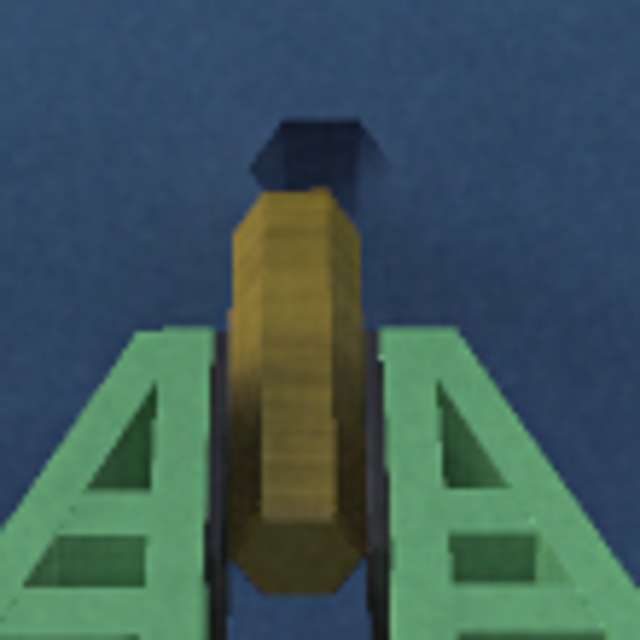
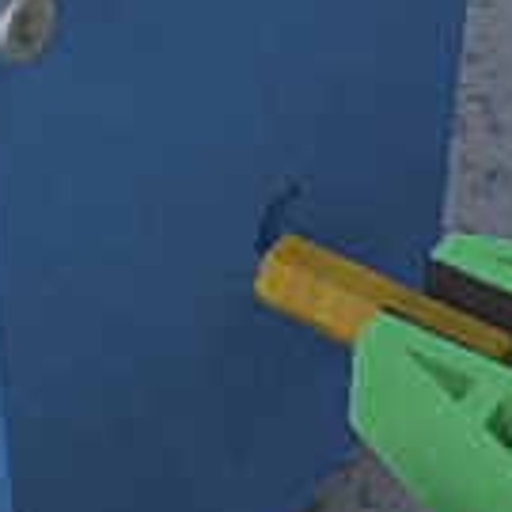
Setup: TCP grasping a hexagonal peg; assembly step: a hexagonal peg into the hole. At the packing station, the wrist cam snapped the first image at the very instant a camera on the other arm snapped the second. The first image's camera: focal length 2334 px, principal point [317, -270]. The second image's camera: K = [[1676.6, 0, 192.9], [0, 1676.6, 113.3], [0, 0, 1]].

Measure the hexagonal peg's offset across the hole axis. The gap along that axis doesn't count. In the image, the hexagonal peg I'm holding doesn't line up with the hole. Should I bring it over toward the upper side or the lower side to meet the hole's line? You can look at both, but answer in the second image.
upper
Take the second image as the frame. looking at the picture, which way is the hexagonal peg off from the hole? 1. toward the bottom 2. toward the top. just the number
1
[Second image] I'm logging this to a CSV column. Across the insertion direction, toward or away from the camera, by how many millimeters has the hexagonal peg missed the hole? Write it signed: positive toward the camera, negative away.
-2.6
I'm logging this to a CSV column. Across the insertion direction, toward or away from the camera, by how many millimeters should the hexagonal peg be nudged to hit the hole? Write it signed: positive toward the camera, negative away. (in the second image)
2.6
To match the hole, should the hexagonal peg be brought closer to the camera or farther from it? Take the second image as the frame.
Closer
